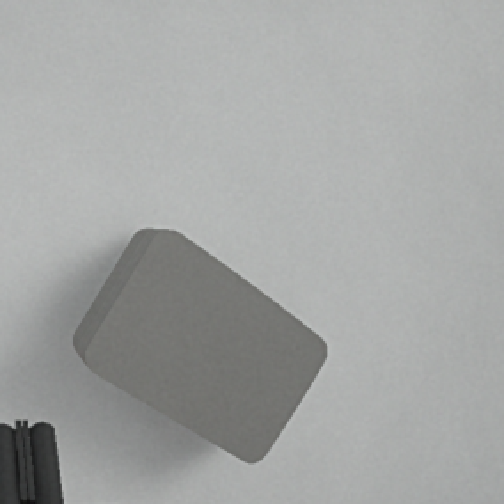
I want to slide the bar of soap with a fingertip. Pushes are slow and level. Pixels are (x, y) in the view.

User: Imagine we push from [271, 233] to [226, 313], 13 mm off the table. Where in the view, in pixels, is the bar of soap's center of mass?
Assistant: [204, 347]

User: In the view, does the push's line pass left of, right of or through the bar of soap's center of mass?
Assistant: Through it

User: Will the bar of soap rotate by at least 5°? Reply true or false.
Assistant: false
